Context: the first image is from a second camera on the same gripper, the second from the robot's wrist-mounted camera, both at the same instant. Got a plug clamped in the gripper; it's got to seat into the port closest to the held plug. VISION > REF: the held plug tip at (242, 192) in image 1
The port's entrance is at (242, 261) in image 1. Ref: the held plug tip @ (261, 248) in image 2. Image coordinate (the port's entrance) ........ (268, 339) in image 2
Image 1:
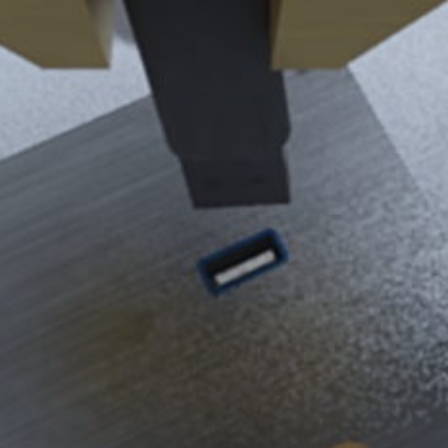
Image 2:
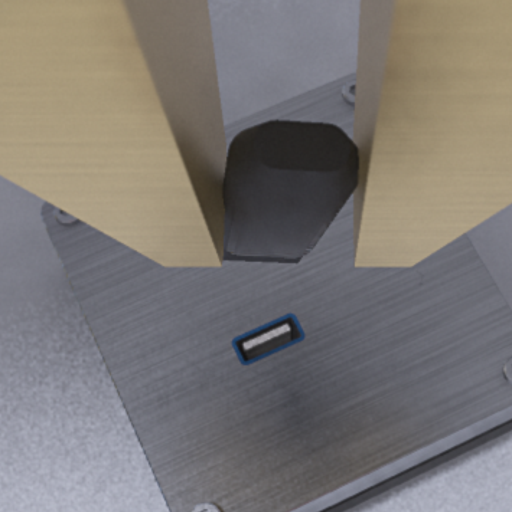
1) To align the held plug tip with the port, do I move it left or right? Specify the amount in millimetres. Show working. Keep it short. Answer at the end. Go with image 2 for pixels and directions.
Lower end at (261, 248), port at (268, 339)
Gap along the axis ≈ 37.2 mm
Pushed straight in, it lands at (272, 333)
Its miss has a component of 4.5 px right
Scale that way ≈ 5.12 px/mm
Offset = 4.5 / 5.12 = 0.9 mm
=> 0.9 mm left
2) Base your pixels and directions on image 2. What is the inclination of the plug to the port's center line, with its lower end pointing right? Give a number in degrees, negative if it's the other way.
-6
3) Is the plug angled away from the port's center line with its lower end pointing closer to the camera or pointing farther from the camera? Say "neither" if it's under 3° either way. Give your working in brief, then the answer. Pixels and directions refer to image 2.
Lower end at (261, 248)
50 mm back along its center line: (299, 152)
If it were straight, that would be at (232, 30)
The difference has a component of 116.3 px closer to the camera
At about 8.35 px/mm, that's 116.3 / 8.35 = 13.9 mm
Its top leans asin(13.9 / 50) = 16° that way, so its lower end points farther from the camera
=> Farther
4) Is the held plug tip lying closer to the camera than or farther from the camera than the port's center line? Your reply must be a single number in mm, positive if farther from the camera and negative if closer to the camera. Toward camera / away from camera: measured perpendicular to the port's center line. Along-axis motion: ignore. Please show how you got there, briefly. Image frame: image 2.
Image 2: lower end at (261, 248), port at (268, 339)
Image 1: lower end at (242, 192), port at (242, 261)
Let g be the gap along the axis, d the offset away from image 2's camera, and s the offset to the right in image 2
s ≈ 0.9 mm
In image 2 it looks 14.3 mm out along the axis: 0.36 g + 0.93 d - 0.01 s = 14.3
In image 1 it looks 8.4 mm out along the axis: 0.26 g - 0.94 d - 0.2 s = 8.4
Solving: g = 36.9 mm, d = 1.1 mm
=> 1.1
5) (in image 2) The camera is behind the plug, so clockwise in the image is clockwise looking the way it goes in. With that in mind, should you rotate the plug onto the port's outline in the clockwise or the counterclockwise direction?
Rotate it in the counterclockwise direction.
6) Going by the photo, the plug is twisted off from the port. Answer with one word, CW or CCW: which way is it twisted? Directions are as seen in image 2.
CW
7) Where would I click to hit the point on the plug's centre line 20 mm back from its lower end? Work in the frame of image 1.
(218, 90)
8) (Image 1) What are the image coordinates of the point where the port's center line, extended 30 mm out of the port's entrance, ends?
(246, 201)
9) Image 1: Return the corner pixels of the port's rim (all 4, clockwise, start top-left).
(200, 264), (271, 231), (285, 258), (214, 291)
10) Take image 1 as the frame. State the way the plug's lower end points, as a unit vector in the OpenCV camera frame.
[0.14, 0.54, 0.83]
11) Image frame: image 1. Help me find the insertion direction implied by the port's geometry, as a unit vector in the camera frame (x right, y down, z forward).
[0.00, 0.30, 0.95]
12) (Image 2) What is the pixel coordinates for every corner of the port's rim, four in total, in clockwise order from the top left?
(234, 341), (291, 316), (302, 336), (244, 362)
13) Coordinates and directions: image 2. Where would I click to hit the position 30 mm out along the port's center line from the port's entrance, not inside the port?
(259, 274)
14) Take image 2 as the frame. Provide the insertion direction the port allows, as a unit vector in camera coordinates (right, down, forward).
[0.00, 0.30, 0.95]
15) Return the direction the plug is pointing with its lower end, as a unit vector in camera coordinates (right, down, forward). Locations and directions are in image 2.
[-0.14, 0.04, 0.99]
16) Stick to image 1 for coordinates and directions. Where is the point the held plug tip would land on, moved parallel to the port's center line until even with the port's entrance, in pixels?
(238, 269)
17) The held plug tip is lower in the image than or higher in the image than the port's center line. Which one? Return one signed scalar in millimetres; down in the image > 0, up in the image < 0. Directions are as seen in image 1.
1.3
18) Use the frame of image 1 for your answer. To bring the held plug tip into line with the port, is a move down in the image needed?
No
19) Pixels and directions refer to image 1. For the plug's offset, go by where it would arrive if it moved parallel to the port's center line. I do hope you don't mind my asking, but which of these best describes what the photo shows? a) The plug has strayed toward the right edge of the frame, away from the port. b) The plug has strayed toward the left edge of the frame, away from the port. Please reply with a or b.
b
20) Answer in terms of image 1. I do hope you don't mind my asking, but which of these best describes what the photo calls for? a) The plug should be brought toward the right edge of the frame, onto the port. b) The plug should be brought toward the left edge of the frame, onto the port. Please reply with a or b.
a
